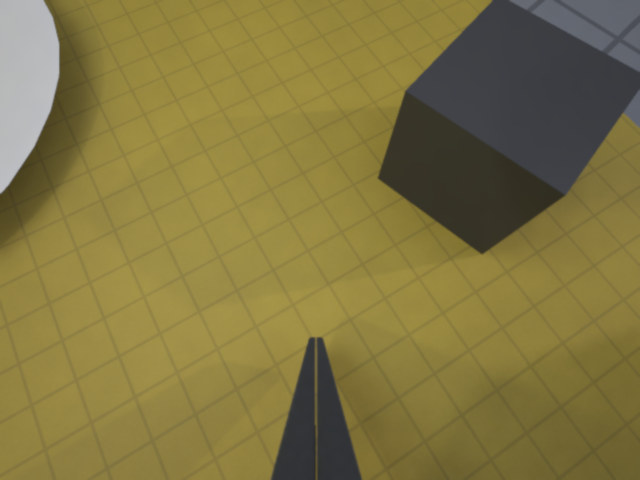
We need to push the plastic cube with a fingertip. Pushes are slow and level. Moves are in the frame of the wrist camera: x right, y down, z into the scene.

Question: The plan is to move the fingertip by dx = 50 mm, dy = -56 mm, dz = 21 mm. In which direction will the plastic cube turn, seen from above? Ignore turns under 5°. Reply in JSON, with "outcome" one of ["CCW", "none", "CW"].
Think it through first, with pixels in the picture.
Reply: The push goes from [315, 349] to [455, 178].
In the picture, it goes mostly up.
The center of mass is at [489, 136]. Projected to the push's height, it's at [472, 159].
The push's line passes through the center of mass.
Pushing up, through the center of mass, slides it with almost no turn.
Answer: {"outcome": "none"}

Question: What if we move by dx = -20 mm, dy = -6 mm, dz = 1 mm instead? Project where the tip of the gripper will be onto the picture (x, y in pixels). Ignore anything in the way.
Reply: [249, 329]
